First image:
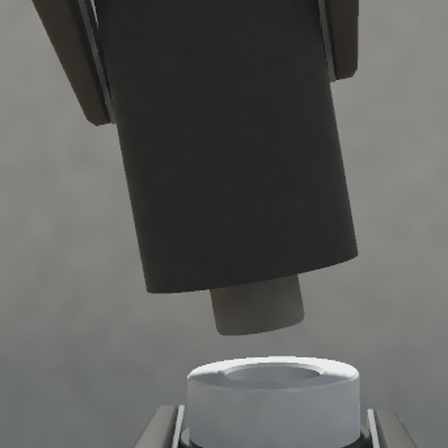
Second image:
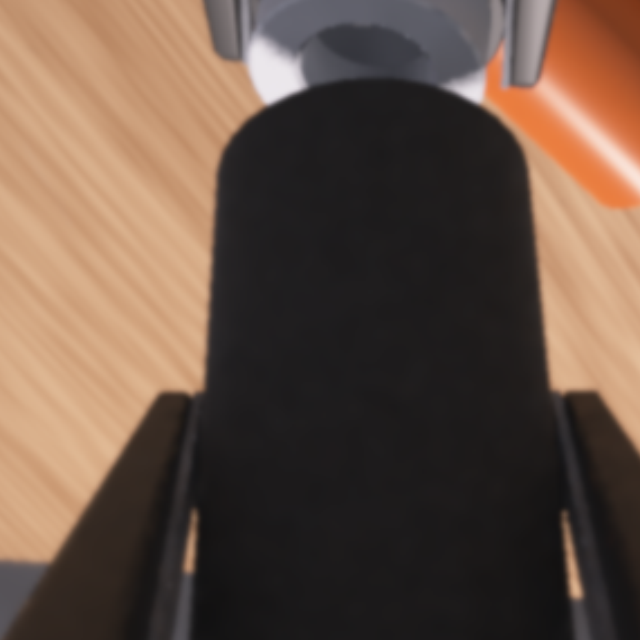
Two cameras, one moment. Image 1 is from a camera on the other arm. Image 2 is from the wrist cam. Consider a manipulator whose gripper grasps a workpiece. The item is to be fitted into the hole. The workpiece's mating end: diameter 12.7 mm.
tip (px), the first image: (261, 326)
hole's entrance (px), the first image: (272, 371)
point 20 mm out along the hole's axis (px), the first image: (267, 231)
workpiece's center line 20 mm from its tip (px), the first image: (237, 187)
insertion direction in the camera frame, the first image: [0.04, 1.00, 0.08]
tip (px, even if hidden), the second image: (370, 126)
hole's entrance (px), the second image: (364, 74)
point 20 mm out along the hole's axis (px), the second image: (337, 225)
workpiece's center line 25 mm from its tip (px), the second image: (374, 329)
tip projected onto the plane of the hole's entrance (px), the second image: (378, 80)
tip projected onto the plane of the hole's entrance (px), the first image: (262, 371)

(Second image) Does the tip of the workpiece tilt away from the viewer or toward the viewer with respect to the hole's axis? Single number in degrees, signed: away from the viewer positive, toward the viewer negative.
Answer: +1

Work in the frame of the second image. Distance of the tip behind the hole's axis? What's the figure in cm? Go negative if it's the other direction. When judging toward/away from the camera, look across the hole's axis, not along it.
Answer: 0.0

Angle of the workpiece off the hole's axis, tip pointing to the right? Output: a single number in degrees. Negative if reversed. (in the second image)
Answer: -8

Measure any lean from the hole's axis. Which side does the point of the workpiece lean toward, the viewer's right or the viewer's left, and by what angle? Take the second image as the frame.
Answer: The viewer's left, 8°
